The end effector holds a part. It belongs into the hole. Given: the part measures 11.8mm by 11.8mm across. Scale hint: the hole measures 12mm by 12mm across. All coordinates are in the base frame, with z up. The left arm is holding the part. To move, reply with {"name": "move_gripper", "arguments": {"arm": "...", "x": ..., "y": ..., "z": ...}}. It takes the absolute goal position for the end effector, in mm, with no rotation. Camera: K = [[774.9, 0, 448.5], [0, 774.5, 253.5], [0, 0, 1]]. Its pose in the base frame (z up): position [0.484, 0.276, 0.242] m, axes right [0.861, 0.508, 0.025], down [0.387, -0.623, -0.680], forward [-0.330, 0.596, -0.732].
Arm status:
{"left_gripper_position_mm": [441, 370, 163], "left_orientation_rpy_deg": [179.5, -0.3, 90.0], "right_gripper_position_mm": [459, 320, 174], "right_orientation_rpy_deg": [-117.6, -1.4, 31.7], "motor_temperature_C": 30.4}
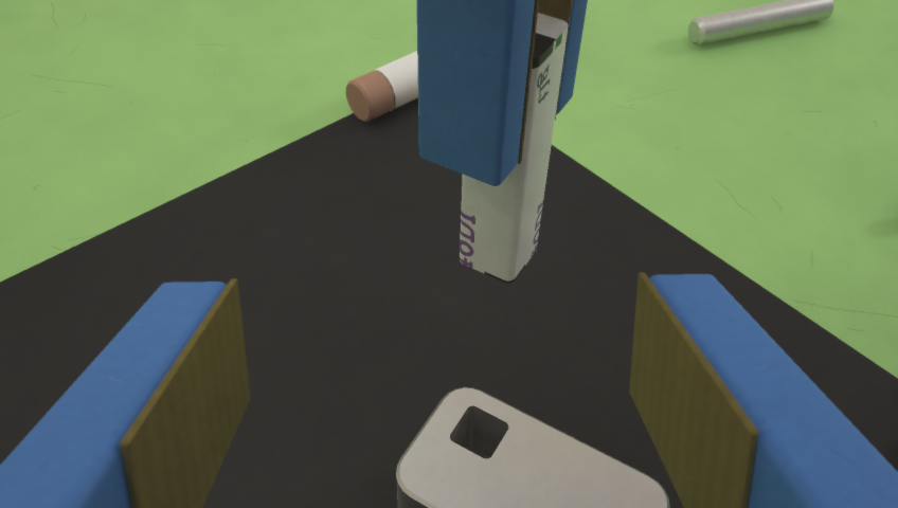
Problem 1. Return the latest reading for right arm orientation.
[-117.6, -1.4, 31.7]

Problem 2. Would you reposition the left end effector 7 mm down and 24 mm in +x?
{"name": "move_gripper", "arguments": {"arm": "left", "x": 465, "y": 370, "z": 156}}

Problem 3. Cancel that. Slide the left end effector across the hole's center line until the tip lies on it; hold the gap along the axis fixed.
{"name": "move_gripper", "arguments": {"arm": "left", "x": 441, "y": 370, "z": 163}}
